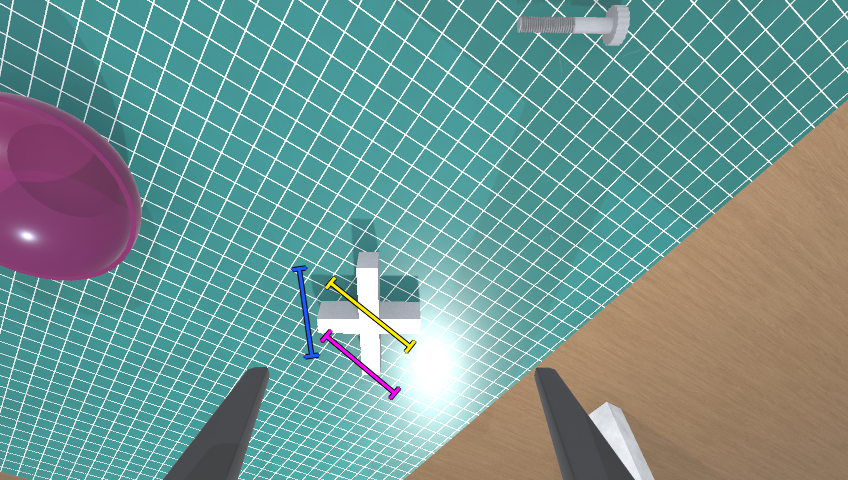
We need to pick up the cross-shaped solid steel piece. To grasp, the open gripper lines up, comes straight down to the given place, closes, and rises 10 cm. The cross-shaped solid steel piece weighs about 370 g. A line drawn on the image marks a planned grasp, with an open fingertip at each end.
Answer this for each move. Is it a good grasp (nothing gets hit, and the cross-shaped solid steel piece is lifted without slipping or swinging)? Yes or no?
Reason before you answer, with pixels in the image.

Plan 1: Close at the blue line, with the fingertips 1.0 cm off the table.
Open fingertips: (311, 356) and (299, 268)
Way in: clear.
Between the pads: nothing. They close 0.8 cm to the side of it.
Answer: No
